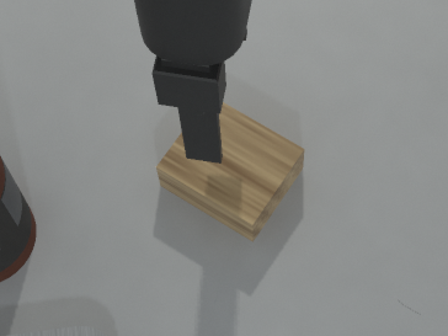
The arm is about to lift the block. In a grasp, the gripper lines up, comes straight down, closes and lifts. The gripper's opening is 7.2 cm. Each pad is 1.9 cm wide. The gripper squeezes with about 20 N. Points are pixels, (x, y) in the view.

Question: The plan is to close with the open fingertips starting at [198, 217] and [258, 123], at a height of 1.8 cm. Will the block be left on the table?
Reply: No
